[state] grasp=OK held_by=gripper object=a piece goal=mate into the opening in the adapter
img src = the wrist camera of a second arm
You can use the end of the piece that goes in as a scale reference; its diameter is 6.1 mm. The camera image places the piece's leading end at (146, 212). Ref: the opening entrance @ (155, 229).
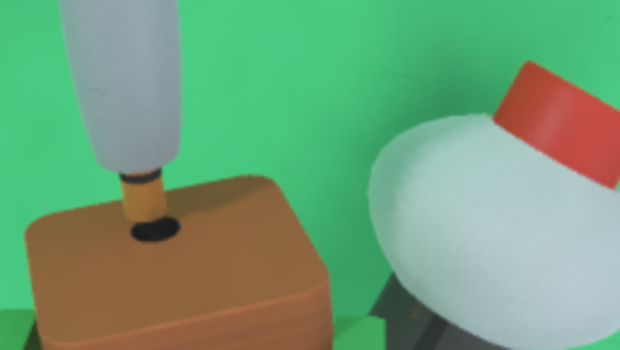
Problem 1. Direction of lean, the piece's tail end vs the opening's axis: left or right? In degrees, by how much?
right, 0.8°
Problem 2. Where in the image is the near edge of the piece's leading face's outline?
(147, 222)
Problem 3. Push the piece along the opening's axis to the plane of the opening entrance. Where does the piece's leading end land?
(148, 224)
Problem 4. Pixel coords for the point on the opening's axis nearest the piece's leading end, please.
(153, 216)
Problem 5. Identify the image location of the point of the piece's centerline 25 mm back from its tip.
(124, 48)
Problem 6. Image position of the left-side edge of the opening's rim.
(131, 232)
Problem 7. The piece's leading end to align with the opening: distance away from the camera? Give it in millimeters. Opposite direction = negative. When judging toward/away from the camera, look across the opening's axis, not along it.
-2
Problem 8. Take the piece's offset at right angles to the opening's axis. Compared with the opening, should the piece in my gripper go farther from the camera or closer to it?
It should go closer to the camera.
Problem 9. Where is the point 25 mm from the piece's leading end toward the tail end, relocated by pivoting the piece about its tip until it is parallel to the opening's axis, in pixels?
(121, 49)
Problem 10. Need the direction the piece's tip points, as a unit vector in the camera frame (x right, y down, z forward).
[0.02, 0.91, 0.42]
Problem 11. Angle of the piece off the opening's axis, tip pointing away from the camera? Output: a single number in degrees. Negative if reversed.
-0.3
